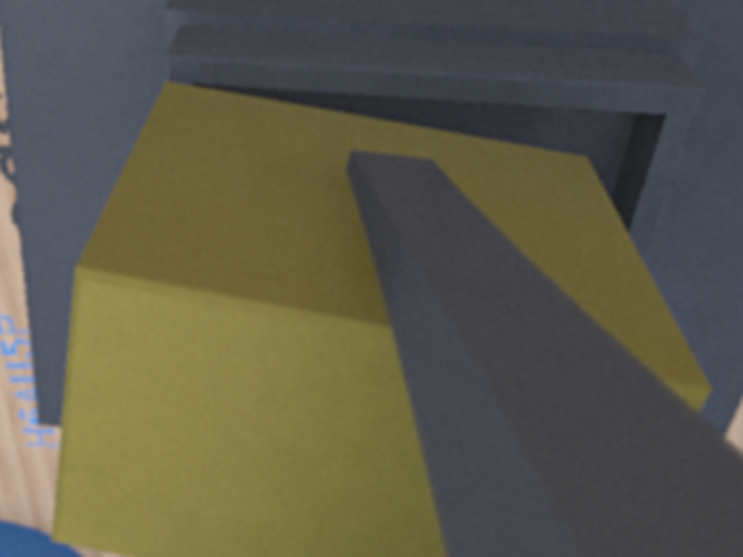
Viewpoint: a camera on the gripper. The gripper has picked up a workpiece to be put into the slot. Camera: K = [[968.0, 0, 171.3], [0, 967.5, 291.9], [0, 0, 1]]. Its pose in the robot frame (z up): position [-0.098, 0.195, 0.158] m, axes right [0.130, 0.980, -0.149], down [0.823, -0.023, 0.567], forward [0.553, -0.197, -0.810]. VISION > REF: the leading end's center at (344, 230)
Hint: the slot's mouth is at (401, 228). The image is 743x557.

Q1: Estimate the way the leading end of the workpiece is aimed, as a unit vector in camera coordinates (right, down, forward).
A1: [0.15, -0.51, 0.85]
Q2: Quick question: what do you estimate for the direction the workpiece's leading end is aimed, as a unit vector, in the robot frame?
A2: [0.07, -0.01, -1.00]
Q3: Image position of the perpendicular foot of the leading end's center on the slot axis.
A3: (402, 238)
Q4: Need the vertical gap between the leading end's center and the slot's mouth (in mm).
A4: 3 mm
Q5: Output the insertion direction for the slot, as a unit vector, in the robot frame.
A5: [0.00, 0.00, -1.00]
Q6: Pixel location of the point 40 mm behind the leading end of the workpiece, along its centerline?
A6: (343, 428)
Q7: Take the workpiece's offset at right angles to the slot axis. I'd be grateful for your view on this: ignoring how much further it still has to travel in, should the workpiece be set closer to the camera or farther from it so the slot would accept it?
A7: farther
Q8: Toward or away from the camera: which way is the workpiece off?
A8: Toward the camera
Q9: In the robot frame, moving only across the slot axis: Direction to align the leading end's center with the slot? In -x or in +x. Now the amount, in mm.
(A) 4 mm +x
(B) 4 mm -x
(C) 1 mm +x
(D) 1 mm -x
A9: C
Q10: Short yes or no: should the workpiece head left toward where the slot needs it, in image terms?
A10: No
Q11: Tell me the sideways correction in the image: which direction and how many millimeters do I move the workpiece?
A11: Right, 7 mm
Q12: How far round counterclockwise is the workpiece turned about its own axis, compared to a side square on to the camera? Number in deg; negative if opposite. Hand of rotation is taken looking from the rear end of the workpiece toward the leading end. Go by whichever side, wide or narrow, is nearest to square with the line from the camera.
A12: -12.5
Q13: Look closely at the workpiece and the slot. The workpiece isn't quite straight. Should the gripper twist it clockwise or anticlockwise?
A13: anticlockwise
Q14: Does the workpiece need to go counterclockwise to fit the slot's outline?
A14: Yes
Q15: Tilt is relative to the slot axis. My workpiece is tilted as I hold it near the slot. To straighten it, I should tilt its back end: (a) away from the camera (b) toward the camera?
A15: a
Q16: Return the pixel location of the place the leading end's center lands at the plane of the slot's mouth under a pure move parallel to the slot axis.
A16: (344, 220)
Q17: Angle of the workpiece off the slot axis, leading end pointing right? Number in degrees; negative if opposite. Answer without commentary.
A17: -0.4
